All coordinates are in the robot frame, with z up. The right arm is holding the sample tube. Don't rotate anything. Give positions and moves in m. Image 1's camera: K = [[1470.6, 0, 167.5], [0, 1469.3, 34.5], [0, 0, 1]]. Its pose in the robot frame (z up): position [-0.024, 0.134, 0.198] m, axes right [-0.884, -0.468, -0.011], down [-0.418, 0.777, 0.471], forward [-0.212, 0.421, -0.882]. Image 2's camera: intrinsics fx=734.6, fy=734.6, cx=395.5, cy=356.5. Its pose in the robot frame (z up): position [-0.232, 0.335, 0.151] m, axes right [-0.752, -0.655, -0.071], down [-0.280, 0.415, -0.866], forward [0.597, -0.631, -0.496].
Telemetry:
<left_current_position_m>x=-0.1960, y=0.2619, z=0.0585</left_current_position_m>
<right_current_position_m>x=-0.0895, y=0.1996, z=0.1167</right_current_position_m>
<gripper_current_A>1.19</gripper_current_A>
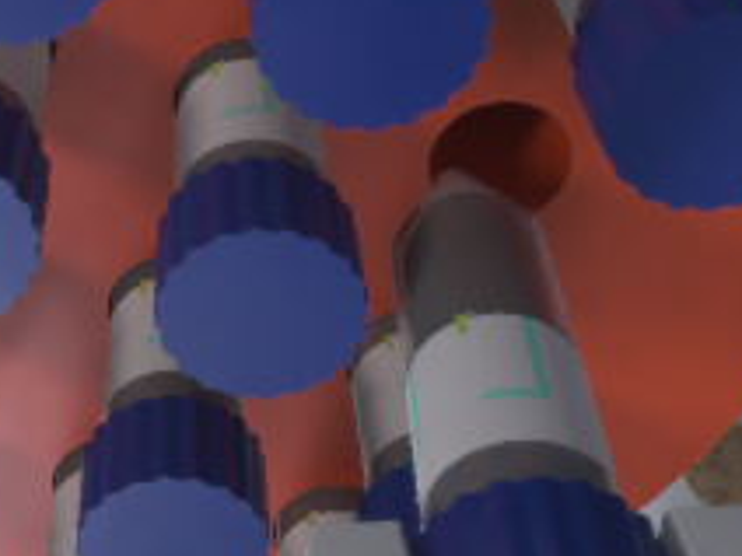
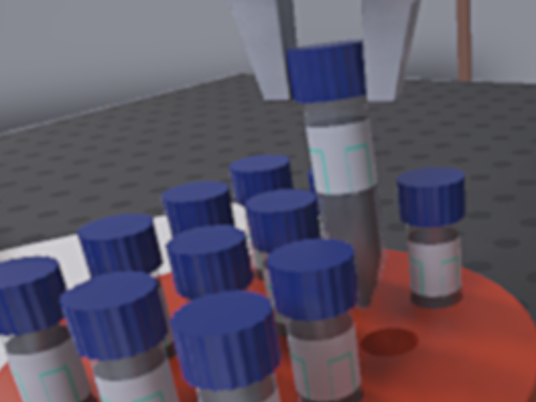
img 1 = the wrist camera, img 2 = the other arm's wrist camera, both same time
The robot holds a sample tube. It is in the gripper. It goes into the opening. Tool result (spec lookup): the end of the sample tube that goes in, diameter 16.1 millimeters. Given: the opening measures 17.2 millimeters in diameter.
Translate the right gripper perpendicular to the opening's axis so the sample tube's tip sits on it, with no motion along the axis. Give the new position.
x=-0.0973, y=0.1988, z=0.1167
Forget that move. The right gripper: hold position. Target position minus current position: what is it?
x=0.0000, y=0.0000, z=0.0000
